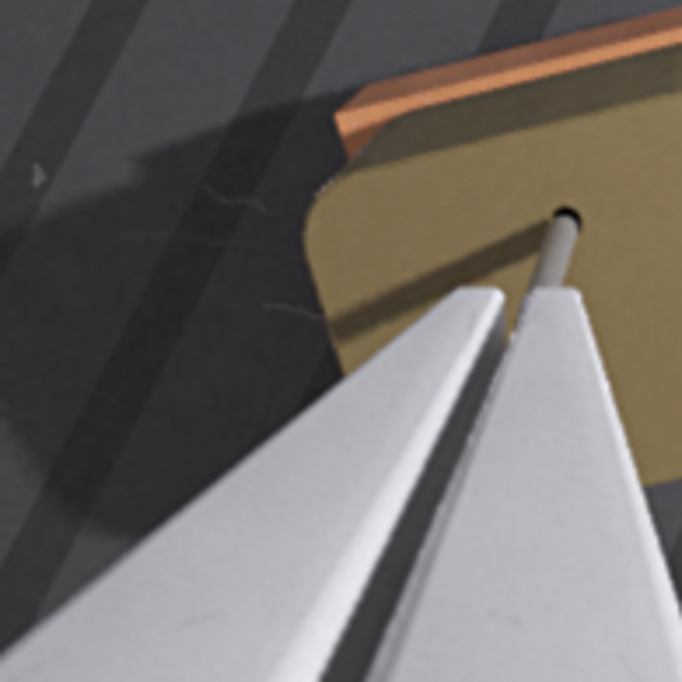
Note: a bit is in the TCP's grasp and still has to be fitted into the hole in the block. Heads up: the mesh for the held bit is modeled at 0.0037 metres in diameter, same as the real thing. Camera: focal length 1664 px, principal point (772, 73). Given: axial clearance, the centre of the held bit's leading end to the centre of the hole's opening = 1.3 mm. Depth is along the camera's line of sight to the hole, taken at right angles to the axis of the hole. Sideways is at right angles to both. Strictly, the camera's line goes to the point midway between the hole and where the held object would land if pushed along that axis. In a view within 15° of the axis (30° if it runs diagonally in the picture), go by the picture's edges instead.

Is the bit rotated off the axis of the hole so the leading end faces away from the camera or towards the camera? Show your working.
Leading end at (562, 229)
10 mm back along its center line: (552, 259)
If it were straight, that would be at (554, 252)
The difference has a component of 7.0 px away from the camera
At about 7.9 px/mm, that's 7.0 / 7.9 = 0.9 mm
Its back end leans asin(0.9 / 10) = 5° that way, so its leading end points towards the camera
Answer: Towards
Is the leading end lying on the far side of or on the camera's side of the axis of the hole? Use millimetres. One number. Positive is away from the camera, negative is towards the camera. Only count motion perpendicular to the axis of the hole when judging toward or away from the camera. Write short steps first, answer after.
Leading end at (562, 229), hole at (564, 222)
Gap along the axis ≈ 1.3 mm
Pushed straight in, it lands at (564, 226)
Its miss has a component of 3.6 px away from the camera
Scale that way ≈ 7.52 px/mm
Offset = 3.6 / 7.52 = 0.5 mm
Answer: 0.5
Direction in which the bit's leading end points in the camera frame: [0.00, -0.28, 0.96]
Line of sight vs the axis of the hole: 17 degrees
